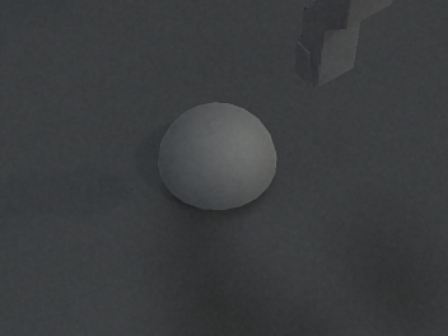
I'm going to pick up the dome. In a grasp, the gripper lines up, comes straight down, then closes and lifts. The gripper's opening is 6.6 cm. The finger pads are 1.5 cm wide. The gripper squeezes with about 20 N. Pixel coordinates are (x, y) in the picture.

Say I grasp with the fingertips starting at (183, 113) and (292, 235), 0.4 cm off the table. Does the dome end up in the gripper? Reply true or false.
true
